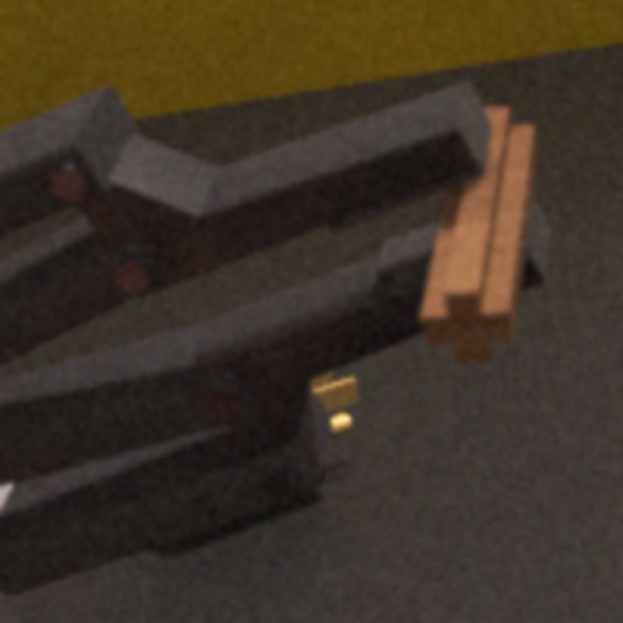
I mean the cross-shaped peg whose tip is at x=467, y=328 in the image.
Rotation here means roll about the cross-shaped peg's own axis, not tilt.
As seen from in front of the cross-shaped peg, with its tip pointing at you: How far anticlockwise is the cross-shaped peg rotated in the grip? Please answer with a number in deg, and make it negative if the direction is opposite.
-19
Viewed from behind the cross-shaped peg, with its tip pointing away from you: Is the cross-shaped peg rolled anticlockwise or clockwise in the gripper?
anticlockwise
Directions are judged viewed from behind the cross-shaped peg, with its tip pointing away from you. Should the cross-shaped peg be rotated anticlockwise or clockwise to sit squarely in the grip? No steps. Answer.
clockwise
